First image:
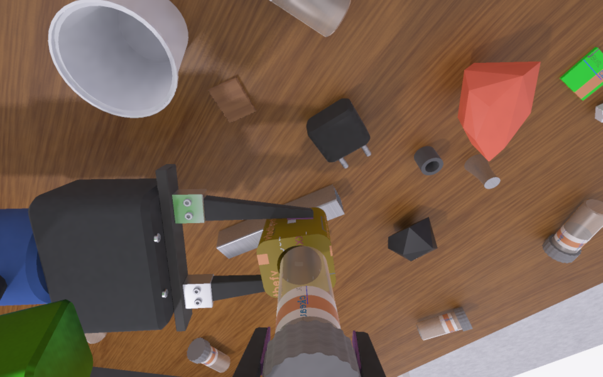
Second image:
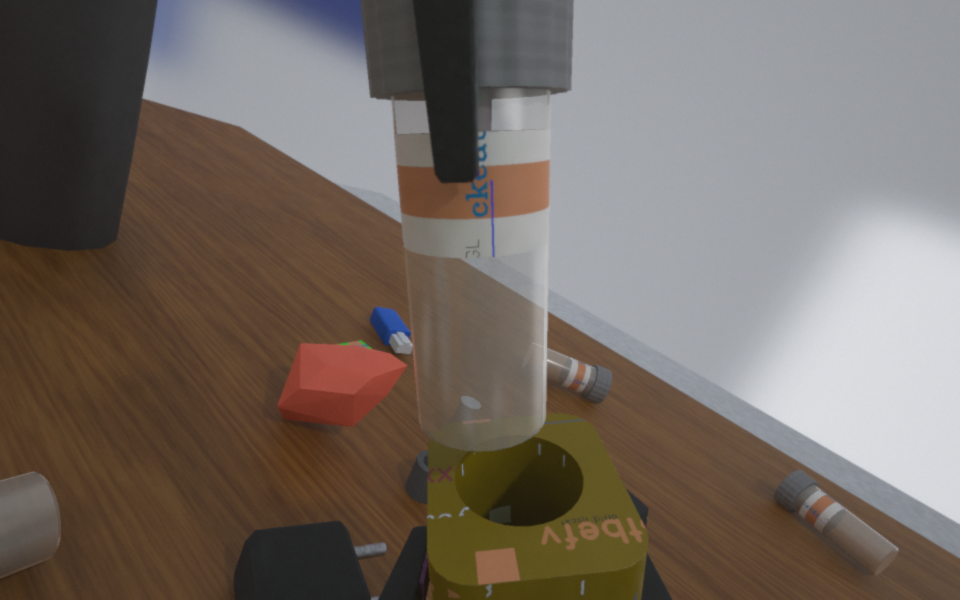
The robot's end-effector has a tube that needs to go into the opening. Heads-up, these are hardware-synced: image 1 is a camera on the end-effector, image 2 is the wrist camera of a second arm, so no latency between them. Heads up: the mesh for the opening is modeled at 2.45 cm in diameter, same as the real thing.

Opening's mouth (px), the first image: (299, 265)
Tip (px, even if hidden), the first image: (303, 266)
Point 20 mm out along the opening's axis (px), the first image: (298, 287)
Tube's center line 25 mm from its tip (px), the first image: (305, 297)
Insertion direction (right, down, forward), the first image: [0.01, -0.29, 0.96]
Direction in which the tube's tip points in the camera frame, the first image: [-0.03, -0.29, 0.96]
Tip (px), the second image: (482, 416)
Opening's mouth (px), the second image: (518, 475)
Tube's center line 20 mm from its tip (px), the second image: (478, 317)
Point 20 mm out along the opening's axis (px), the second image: (517, 385)
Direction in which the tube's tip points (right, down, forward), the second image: [0.03, 0.94, 0.33]
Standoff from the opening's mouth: 11.7 mm
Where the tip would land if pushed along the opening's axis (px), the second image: (484, 466)
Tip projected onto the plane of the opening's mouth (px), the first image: (303, 254)
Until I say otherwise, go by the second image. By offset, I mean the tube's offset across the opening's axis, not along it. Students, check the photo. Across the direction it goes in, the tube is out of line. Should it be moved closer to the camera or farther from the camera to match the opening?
Closer
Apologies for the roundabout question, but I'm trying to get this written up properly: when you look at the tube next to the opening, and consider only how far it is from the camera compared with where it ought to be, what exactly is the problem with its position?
It's too far from the camera
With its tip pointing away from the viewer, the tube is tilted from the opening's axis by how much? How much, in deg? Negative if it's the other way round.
-2.3
